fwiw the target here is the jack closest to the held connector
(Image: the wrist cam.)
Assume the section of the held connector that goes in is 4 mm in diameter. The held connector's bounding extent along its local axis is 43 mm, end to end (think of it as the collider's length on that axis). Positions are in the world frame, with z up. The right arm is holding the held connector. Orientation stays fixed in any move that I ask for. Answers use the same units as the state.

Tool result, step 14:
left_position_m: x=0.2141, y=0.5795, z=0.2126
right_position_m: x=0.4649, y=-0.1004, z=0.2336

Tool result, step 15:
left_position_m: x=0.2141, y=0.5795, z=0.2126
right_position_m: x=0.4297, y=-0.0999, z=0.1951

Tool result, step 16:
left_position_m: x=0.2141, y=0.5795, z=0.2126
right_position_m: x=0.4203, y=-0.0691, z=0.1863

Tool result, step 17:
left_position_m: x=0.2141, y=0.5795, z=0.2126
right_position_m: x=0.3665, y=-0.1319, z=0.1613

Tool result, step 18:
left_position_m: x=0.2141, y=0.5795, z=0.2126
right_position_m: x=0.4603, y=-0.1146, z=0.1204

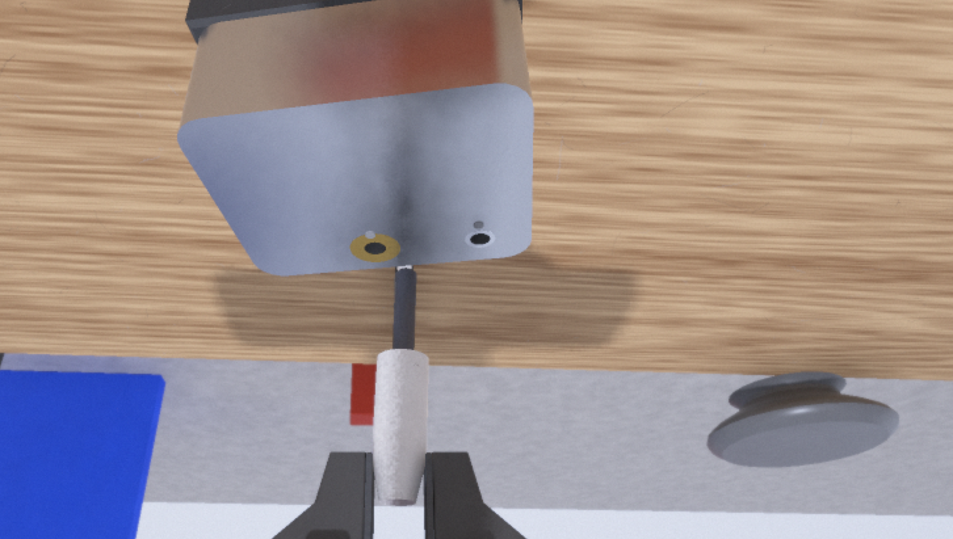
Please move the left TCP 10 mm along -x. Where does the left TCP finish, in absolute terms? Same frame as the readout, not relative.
x=0.2041, y=0.5795, z=0.2126
